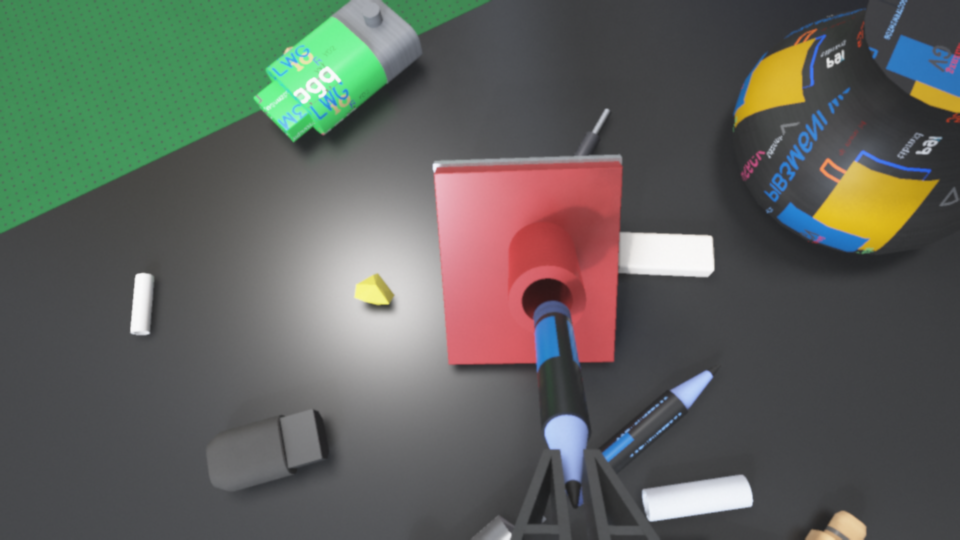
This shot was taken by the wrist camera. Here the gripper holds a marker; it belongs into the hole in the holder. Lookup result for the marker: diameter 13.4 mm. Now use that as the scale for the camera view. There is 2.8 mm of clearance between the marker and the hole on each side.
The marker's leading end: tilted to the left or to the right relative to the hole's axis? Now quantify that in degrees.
0.0°

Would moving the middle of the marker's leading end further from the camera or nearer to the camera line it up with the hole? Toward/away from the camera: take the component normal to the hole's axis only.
Nearer
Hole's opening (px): (547, 301)
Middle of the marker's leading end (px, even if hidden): (552, 316)
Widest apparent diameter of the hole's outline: 51 px
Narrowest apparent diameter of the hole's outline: 45 px
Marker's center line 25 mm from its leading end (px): (556, 353)
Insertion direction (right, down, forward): [0.04, -0.41, 0.91]
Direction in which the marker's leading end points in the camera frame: [0.04, -0.41, 0.91]
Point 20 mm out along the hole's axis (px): (550, 328)
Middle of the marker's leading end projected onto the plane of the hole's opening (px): (550, 305)
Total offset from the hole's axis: 2.4 mm
